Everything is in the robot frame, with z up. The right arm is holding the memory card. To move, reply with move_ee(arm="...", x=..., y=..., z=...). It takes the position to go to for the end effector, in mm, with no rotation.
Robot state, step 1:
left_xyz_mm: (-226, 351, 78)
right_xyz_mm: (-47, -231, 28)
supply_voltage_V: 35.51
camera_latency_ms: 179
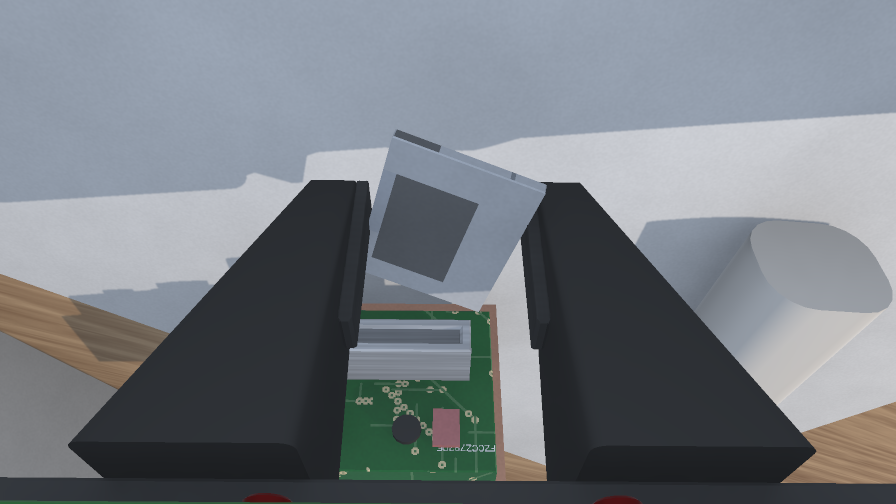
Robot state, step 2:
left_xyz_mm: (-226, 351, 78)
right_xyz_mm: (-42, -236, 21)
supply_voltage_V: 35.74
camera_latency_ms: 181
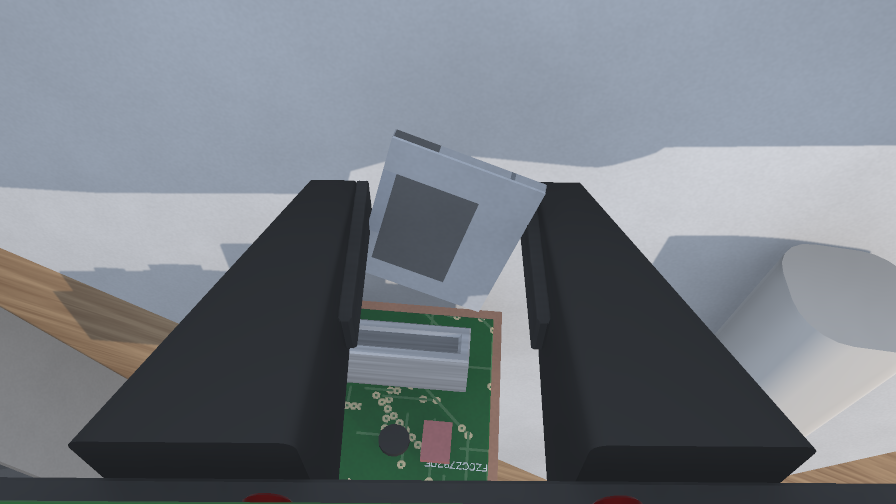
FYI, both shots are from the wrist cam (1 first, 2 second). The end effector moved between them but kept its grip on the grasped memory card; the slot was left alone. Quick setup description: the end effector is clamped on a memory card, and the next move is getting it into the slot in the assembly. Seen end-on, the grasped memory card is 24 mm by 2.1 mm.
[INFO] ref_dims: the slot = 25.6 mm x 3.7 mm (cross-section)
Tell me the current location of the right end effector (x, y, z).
(-42, -236, 21)
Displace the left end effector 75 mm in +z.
move_ee(arm="left", x=-226, y=351, z=153)
